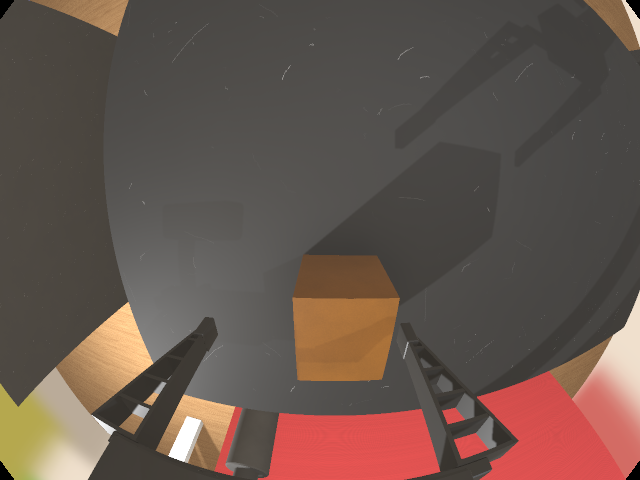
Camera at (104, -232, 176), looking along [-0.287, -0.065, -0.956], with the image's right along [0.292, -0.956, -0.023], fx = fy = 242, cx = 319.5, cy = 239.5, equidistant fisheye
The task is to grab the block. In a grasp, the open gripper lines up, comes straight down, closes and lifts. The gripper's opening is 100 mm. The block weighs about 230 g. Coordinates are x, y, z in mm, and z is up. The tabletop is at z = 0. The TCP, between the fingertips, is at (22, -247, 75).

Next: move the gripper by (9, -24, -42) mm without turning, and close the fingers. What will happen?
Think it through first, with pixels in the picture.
Open fingertips: (273, 291) and (416, 291)
Their height above the table: 33 mm
Way in: clear.
The fingers overlap it by 32 mm from their tips.
Width at the pads: 57 mm
Once gripped, the pads press on it head-on.
Weight: about 230 g
Center of mass: (340, 315), 19 mm horizontally from the middle of where it's gripped
The pads can hold that.
Answer: It's held firmly, and lifts cleanly.

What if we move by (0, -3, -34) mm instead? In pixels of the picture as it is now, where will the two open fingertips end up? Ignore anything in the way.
(239, 298) and (389, 301)

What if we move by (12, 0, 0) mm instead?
(218, 309) and (407, 313)

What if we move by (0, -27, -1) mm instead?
(261, 339) and (435, 337)

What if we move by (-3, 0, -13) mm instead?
(223, 316) and (389, 321)

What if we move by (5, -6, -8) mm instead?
(231, 316) and (407, 319)

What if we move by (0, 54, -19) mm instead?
(157, 280) and (302, 290)

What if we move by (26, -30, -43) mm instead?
(289, 271) and (434, 270)

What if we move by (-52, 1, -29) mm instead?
(225, 352) and (356, 359)
